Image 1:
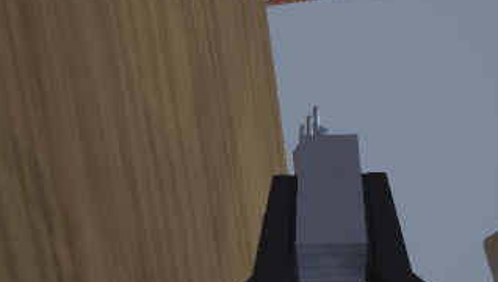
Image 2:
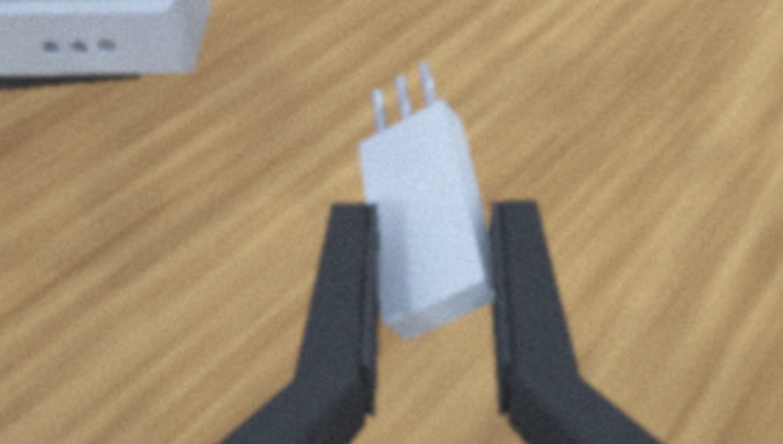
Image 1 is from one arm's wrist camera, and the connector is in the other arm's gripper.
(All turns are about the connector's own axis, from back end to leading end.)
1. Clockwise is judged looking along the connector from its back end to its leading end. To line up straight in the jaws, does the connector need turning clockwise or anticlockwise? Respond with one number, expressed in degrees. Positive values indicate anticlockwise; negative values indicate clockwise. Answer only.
-29

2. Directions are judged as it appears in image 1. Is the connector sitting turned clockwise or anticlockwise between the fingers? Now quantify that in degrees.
Clockwise, 29 deg

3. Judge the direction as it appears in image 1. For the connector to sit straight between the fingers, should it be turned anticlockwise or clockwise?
Anticlockwise

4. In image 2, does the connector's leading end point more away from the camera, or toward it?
Away
